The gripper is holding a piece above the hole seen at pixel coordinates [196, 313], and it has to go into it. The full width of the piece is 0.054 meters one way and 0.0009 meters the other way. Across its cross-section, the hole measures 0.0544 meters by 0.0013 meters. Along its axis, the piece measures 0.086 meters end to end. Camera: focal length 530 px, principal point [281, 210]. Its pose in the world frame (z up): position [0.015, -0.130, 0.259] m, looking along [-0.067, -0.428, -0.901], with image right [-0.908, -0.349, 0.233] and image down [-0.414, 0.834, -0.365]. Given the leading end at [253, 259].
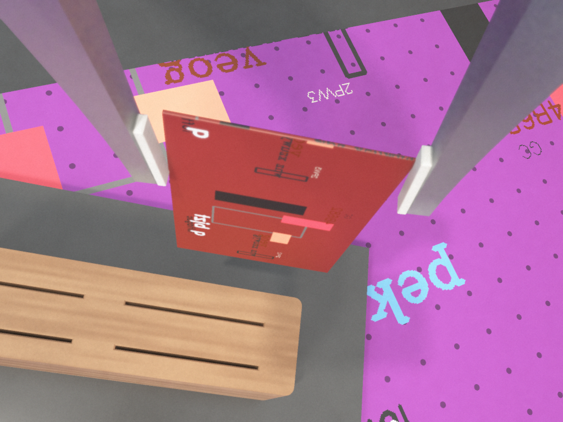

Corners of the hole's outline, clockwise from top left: [128, 301], [261, 322], [261, 325], [127, 304]
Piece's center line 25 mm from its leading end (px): [260, 235]
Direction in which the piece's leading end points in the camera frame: [-0.14, 0.38, 0.91]
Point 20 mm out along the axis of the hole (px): [201, 303]
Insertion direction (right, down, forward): [-0.23, 0.36, 0.90]
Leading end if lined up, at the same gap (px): [204, 296]
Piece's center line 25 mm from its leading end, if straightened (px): [268, 236]
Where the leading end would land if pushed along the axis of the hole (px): [239, 280]
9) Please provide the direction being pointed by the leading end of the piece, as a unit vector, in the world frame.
[-0.09, -0.02, -1.00]
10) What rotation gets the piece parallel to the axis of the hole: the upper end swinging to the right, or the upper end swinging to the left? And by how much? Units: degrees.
5.2 degrees right
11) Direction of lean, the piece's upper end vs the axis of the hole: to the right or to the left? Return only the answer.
Left
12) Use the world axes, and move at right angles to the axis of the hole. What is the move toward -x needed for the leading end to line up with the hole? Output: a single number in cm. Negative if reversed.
-1.0
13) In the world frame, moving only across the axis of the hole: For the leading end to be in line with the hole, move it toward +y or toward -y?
+y
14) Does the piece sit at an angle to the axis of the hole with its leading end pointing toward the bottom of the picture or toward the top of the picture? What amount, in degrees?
0.6 degrees down
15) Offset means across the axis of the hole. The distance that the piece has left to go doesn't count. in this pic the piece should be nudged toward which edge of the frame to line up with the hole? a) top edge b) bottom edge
b
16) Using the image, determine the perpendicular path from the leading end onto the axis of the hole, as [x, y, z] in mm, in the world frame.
[10.3, 19.4, 0.0]
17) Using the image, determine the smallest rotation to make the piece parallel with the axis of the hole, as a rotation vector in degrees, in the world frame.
[1, -5, 0]
